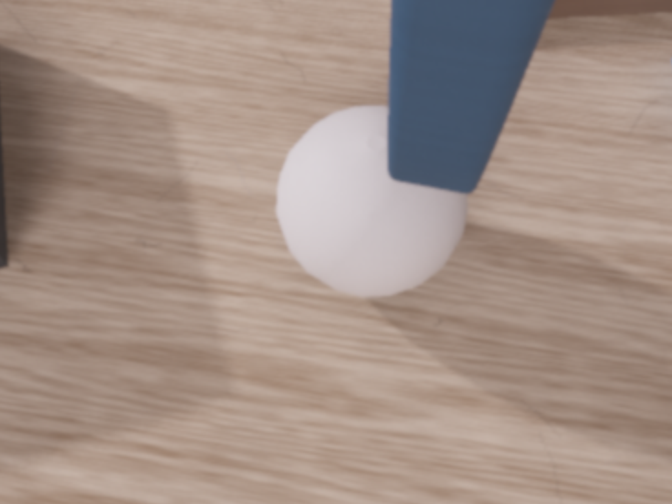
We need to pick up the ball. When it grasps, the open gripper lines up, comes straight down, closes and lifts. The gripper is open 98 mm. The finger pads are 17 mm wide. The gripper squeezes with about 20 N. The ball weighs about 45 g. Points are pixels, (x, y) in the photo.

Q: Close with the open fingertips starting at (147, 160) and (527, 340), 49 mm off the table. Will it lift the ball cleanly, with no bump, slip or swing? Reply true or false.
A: false
